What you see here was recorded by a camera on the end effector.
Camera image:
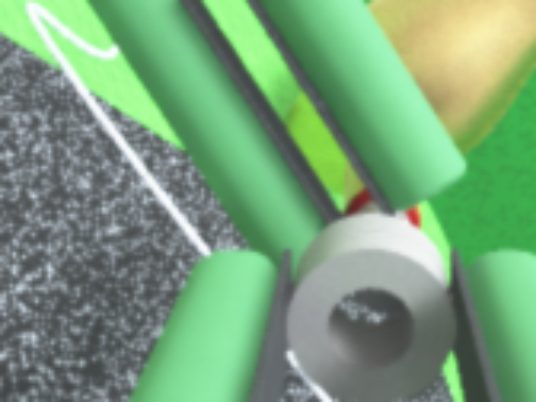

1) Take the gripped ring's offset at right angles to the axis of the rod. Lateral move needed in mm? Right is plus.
1.9 mm
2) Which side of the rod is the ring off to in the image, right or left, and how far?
Left, 1.9 mm
